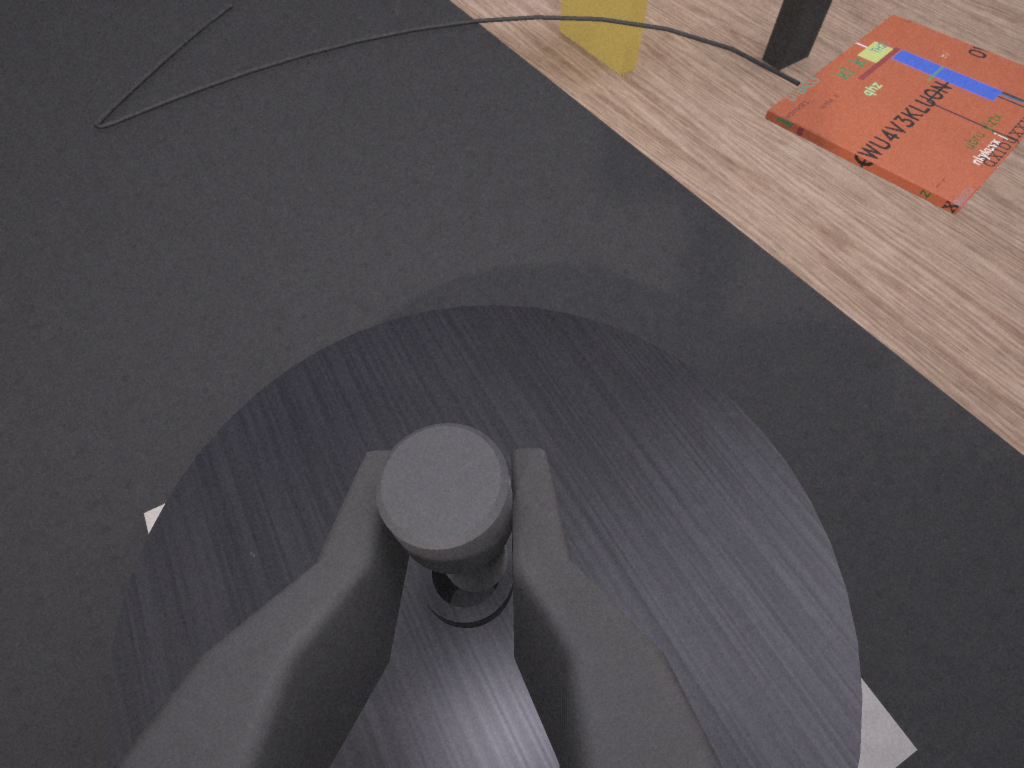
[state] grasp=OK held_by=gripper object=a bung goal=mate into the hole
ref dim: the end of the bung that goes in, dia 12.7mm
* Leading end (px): [476, 559]
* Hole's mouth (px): [466, 571]
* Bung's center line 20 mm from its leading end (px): [461, 525]
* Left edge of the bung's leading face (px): [444, 559]
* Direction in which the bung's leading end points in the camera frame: [0.07, 0.53, 0.85]
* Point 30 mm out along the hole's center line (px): [453, 523]
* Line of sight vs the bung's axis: 16.6 degrees
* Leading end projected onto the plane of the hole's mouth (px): [478, 570]
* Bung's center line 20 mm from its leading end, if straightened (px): [469, 525]
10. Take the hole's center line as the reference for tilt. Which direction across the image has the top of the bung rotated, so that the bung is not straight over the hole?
Left
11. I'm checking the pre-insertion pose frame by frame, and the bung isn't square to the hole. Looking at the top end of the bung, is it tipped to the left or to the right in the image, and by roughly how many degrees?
To the left, about 3.9°
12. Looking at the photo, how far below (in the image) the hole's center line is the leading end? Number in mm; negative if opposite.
-0.2
